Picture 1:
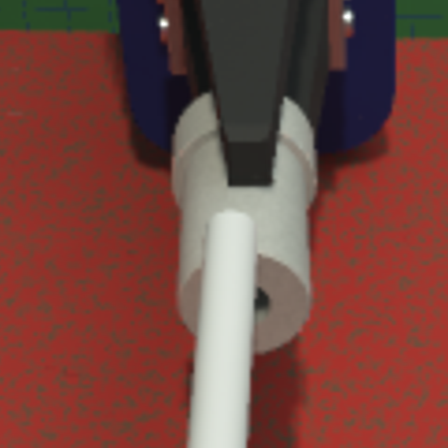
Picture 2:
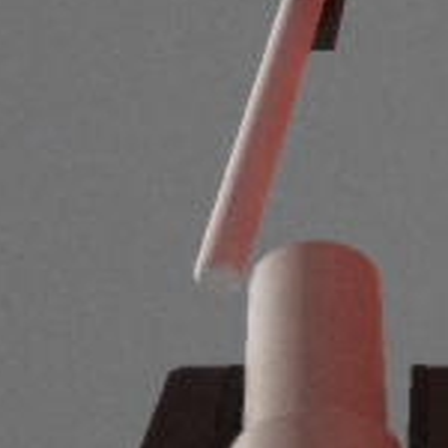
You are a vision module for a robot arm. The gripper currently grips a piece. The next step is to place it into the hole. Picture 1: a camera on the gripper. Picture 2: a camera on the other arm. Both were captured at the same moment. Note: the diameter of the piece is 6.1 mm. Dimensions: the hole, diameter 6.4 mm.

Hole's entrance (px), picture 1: x=244, y=305
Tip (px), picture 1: x=232, y=225
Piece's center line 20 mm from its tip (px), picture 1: x=222, y=362
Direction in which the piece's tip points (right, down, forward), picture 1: [-0.01, -0.77, 0.63]
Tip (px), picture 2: x=216, y=281
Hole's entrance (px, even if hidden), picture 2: x=315, y=283
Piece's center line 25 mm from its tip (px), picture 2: x=260, y=138
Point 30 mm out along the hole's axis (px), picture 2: x=314, y=124
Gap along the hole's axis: 0.8 mm
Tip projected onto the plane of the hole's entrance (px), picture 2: x=216, y=286
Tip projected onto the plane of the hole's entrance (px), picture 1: x=232, y=221
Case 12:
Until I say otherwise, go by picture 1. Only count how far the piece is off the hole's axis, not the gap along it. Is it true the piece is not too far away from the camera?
Yes
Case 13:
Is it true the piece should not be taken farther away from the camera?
No
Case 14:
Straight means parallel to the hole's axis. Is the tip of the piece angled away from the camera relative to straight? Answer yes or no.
no
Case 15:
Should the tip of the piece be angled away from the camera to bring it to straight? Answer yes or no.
yes
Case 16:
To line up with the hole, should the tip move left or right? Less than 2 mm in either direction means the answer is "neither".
neither
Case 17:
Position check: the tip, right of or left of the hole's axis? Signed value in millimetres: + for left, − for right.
1.5
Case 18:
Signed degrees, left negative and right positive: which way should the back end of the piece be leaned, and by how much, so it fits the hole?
+3°
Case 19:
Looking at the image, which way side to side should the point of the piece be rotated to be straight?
Left
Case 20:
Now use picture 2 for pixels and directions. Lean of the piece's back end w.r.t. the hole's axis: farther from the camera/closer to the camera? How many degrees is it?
5° closer
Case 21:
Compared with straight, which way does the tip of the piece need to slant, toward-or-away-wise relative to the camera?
Toward the camera
